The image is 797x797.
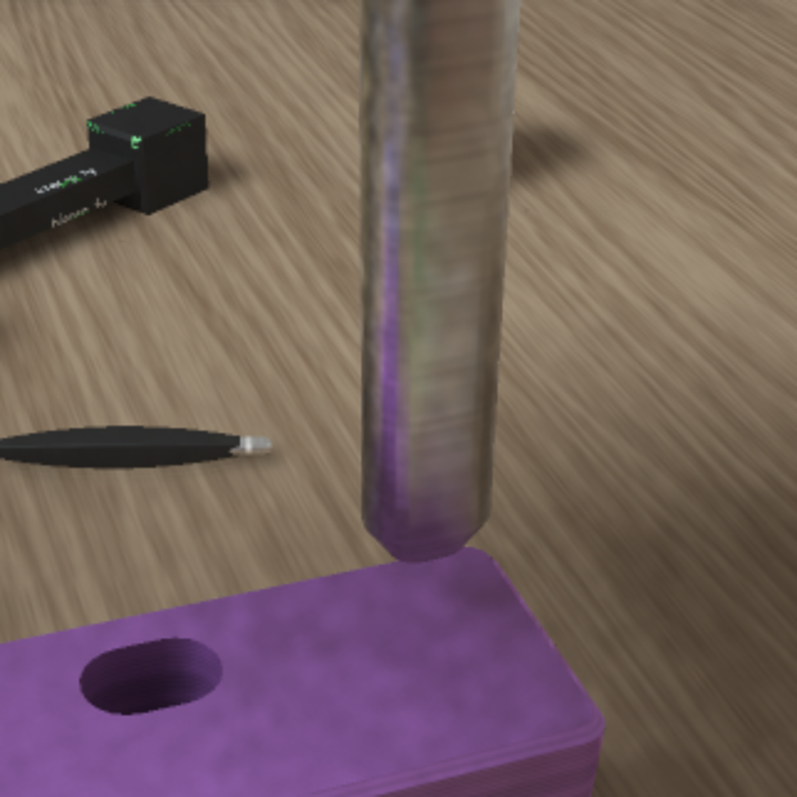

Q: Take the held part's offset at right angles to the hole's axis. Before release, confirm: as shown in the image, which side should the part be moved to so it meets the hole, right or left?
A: Left
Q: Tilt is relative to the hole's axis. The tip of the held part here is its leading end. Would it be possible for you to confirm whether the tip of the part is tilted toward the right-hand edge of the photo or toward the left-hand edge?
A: It is tilted toward the right-hand edge.
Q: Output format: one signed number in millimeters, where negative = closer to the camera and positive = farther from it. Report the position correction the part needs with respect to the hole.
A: -11.0
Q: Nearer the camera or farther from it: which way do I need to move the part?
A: Nearer the camera.
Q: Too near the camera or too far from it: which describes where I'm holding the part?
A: Too far from it.
